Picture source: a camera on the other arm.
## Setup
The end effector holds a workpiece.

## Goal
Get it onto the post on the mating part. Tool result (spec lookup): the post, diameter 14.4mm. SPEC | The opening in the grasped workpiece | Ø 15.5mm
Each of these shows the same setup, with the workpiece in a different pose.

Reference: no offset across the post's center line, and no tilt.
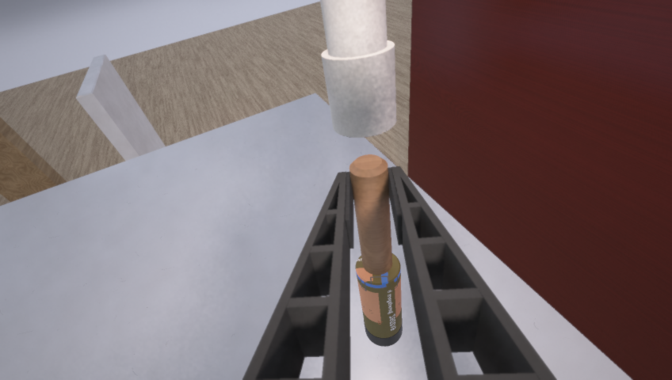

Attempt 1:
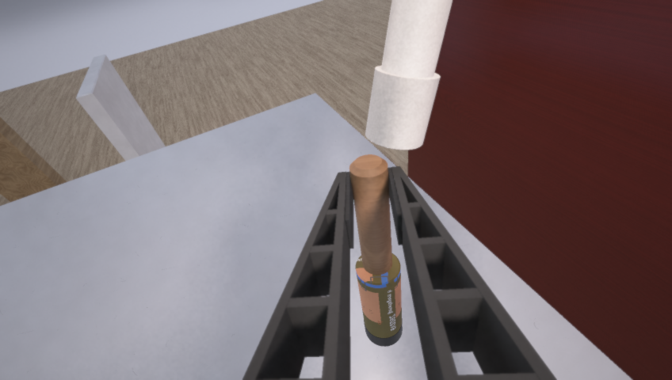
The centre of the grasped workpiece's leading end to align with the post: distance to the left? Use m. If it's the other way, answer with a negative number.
+0.0100
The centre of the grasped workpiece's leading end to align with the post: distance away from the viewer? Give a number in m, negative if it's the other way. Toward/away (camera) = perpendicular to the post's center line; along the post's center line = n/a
-0.0069
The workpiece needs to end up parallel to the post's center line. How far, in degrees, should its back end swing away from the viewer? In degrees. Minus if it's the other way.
-6
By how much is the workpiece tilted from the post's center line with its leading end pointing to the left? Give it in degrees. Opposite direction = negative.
+13
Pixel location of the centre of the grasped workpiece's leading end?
[393, 138]
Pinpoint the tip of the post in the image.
[367, 161]

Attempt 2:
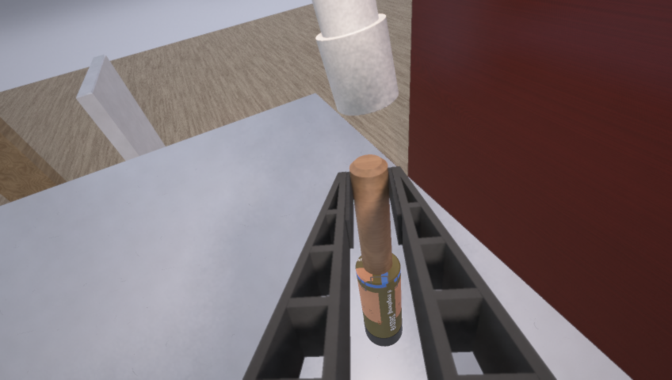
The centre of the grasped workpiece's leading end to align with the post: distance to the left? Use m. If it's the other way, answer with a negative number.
+0.0017
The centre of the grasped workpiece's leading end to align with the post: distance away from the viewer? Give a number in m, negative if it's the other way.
-0.0058
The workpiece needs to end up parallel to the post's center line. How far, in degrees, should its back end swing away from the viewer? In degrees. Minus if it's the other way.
+2
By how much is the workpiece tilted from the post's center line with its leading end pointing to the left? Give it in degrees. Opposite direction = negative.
-8
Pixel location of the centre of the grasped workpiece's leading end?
[367, 100]
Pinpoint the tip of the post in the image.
[367, 161]

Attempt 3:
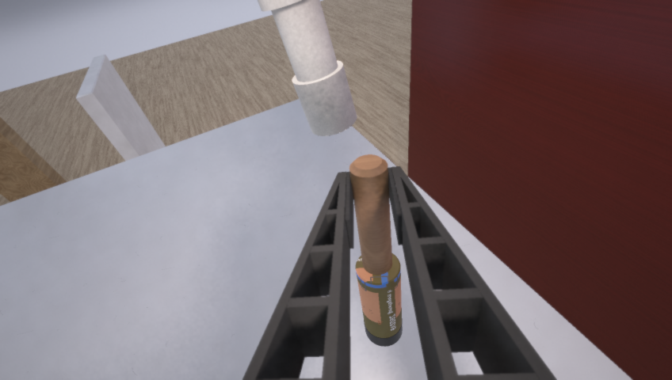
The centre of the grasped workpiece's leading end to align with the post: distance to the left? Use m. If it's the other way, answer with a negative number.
-0.0116
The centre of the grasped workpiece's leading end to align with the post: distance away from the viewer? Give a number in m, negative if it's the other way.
-0.0313
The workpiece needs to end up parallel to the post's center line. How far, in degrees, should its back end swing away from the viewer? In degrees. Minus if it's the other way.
+3
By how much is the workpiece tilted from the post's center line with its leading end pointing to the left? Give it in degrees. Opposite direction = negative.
-8
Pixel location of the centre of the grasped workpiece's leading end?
[333, 122]
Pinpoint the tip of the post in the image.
[367, 161]

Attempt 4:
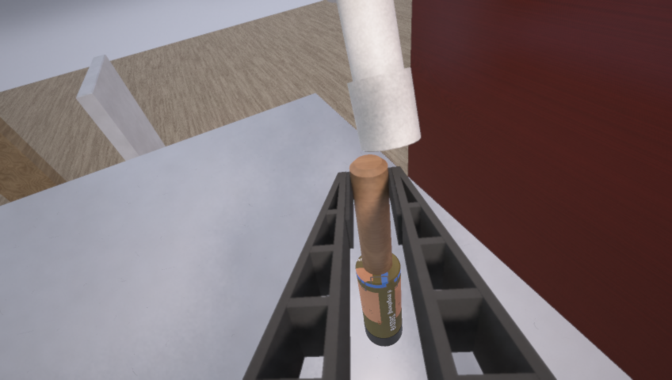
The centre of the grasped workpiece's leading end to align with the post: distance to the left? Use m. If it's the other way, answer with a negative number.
+0.0085
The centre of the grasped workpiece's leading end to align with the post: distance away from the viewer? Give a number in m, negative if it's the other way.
-0.0023
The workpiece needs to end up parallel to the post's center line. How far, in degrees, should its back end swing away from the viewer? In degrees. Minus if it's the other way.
-18
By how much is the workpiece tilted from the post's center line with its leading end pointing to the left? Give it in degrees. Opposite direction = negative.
-7
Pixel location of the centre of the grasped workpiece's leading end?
[390, 143]
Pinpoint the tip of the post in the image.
[367, 161]

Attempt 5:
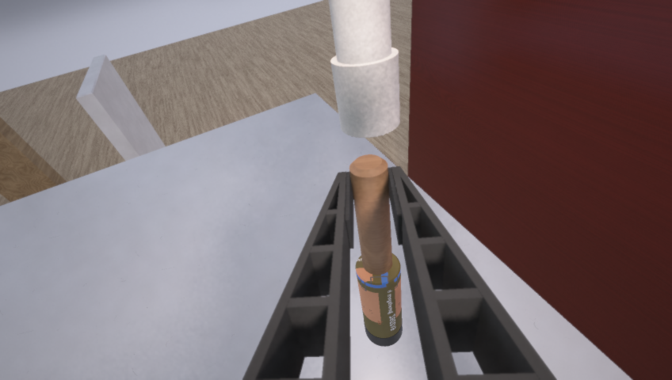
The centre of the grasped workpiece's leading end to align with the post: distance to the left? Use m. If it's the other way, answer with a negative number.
+0.0019
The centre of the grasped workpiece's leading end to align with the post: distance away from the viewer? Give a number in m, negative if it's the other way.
-0.0068
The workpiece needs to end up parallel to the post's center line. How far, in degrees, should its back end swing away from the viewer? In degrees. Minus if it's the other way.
0
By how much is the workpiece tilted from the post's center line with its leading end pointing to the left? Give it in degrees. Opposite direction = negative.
0
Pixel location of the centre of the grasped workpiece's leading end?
[369, 124]
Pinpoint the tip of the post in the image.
[367, 161]

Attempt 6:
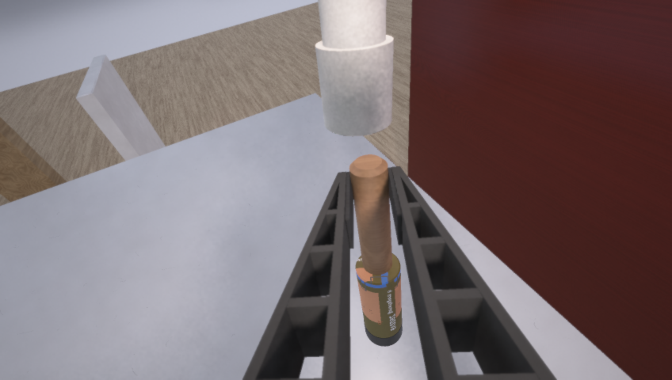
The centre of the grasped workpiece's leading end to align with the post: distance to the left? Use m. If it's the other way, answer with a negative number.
-0.0021
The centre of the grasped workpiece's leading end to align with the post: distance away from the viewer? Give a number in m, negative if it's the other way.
+0.0049
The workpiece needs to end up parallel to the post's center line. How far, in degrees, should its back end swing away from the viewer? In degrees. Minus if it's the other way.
-1
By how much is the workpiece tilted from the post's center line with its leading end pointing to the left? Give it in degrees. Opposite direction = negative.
+3
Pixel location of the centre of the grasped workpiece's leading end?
[357, 121]
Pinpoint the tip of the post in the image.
[367, 161]

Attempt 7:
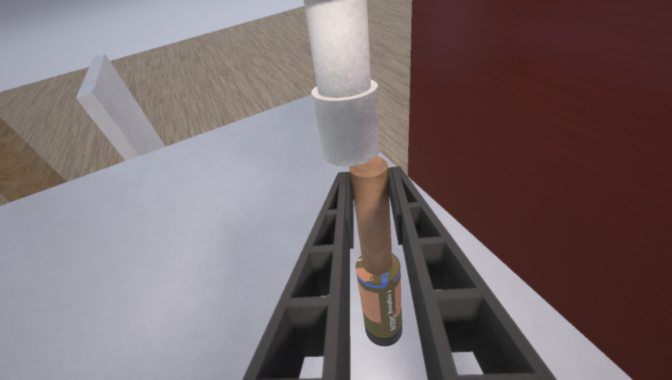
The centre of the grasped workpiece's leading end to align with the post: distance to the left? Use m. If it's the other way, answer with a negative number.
-0.0059
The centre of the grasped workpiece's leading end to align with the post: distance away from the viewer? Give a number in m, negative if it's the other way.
-0.0025
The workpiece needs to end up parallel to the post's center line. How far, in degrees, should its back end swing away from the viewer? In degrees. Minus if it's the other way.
-1
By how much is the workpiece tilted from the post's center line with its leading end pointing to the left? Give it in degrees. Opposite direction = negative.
+1
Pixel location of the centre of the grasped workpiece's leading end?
[350, 151]
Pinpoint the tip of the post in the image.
[367, 161]
